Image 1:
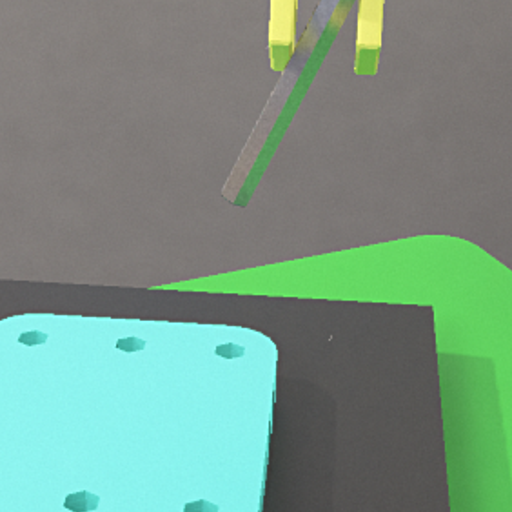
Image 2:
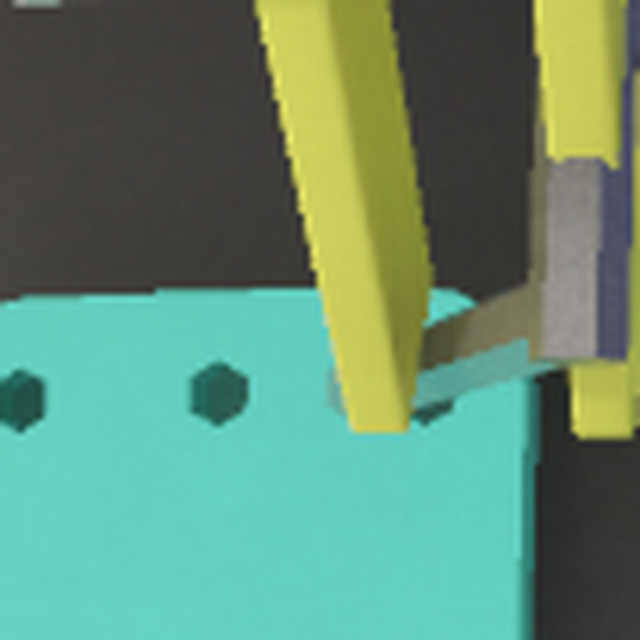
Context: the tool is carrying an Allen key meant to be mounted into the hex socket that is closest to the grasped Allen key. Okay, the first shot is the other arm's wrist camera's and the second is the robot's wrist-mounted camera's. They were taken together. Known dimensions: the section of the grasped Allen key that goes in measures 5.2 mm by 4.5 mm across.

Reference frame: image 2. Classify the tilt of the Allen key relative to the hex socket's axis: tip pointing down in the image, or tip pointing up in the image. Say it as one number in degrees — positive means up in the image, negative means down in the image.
-1
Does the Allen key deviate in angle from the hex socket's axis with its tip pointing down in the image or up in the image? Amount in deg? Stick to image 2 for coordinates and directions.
Down, 1 deg
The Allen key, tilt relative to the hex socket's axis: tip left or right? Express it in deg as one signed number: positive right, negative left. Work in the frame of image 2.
-25
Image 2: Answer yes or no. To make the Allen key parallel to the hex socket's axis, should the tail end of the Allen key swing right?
No
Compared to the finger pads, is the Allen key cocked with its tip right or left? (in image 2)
Left
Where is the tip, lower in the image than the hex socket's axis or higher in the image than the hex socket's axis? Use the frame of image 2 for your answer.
Lower
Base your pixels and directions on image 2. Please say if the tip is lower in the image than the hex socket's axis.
Yes
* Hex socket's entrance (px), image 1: (229, 350)
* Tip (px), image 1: (233, 199)
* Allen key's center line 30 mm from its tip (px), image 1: (320, 32)
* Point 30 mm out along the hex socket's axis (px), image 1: (233, 191)
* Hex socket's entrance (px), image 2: (425, 392)
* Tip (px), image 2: (357, 389)
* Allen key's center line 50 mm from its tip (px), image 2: (595, 306)
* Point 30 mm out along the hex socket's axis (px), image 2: (355, 370)
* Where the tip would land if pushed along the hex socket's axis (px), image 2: (425, 407)
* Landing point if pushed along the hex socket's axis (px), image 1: (229, 354)
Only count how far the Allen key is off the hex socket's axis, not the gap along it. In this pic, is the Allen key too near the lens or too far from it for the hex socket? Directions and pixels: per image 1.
Too near
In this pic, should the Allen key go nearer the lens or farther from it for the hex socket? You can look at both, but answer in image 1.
Farther
